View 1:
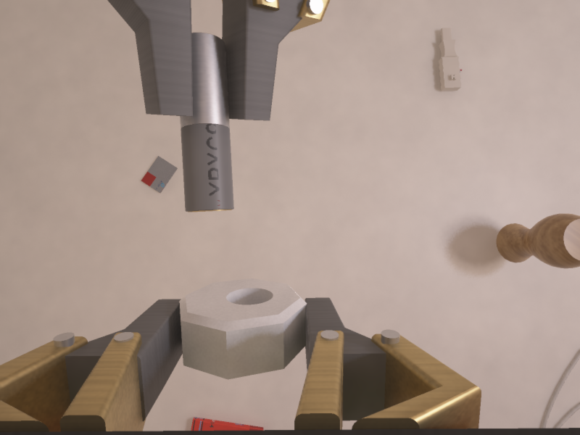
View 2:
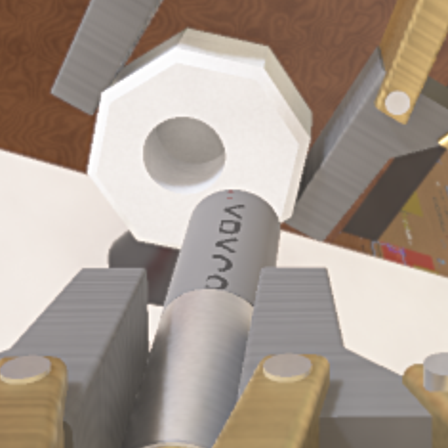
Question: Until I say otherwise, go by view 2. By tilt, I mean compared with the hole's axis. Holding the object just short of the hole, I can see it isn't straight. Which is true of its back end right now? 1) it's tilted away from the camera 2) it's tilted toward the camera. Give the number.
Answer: 1

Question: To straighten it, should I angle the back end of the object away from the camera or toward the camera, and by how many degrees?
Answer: Toward the camera, 8 degrees

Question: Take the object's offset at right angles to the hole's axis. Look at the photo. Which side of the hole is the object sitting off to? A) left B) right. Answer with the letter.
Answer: B

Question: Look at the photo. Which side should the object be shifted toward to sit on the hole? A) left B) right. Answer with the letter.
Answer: A

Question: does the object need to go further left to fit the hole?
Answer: yes
